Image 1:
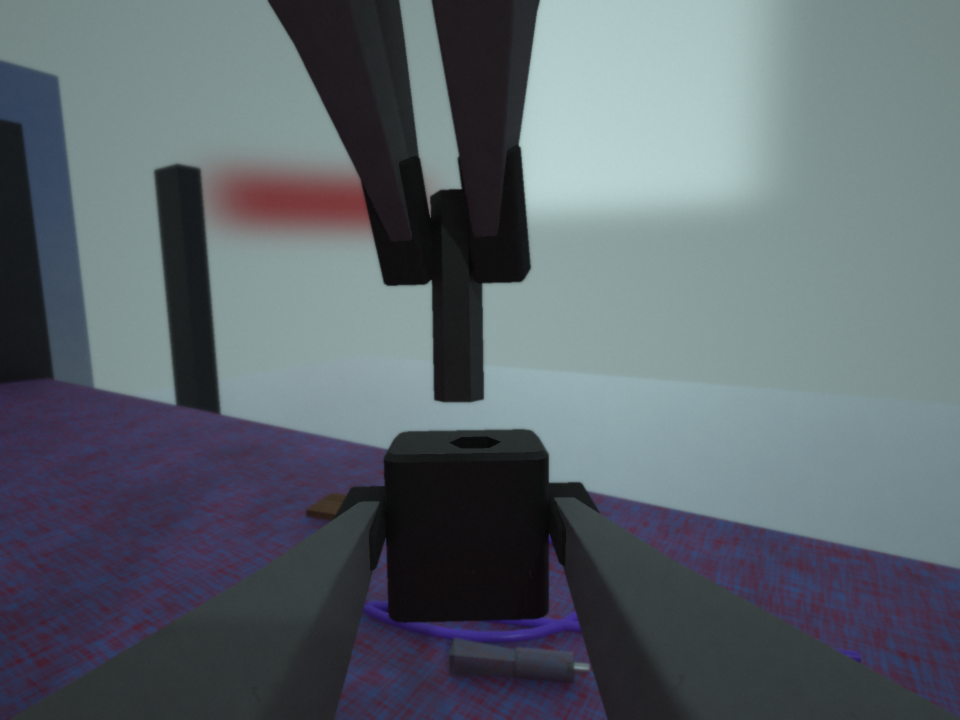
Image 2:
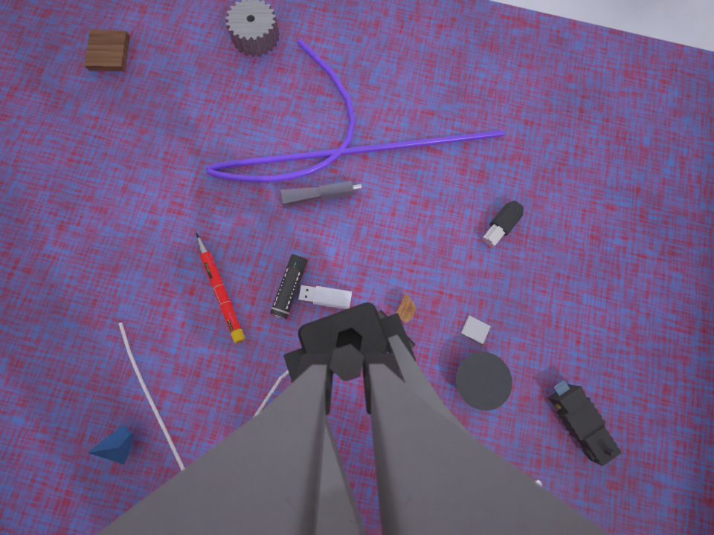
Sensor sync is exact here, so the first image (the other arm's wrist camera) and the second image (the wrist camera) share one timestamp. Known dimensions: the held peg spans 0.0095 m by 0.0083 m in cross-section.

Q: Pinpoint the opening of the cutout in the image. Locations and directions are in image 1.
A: (475, 442)

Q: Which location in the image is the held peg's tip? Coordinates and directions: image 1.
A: (459, 399)

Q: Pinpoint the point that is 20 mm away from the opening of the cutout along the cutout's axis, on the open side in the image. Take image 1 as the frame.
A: (473, 347)

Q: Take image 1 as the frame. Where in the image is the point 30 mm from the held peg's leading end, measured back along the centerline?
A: (456, 240)

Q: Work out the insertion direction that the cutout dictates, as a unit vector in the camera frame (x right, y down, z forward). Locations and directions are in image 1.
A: [0.01, 1.00, 0.09]

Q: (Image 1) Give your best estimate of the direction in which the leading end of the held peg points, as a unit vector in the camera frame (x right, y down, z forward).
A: [0.02, 1.00, 0.03]

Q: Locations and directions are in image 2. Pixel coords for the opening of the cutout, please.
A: (349, 341)

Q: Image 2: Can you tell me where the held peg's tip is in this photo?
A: (349, 367)

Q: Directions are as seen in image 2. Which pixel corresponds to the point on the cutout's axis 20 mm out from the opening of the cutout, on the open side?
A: (349, 338)

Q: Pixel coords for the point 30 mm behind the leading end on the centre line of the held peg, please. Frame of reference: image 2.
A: (347, 363)

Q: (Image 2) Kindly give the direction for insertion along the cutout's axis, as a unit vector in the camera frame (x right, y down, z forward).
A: [-0.01, 0.24, 0.97]

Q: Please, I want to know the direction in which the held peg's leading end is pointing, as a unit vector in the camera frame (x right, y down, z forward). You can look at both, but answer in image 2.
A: [0.01, 0.29, 0.96]

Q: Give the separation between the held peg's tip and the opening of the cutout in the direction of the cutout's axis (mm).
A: 10.7 mm

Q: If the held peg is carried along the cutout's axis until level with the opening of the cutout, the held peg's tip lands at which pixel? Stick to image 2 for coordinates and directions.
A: (349, 367)

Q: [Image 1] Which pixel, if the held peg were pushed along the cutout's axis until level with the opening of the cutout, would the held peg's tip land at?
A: (459, 454)

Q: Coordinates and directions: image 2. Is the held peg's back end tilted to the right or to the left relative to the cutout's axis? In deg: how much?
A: Left, 1°

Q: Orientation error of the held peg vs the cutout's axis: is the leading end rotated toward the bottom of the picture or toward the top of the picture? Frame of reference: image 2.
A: Down

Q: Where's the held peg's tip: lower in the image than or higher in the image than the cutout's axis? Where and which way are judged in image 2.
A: Lower

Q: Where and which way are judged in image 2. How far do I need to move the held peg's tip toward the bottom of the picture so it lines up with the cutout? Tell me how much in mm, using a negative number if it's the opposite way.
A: -9.8
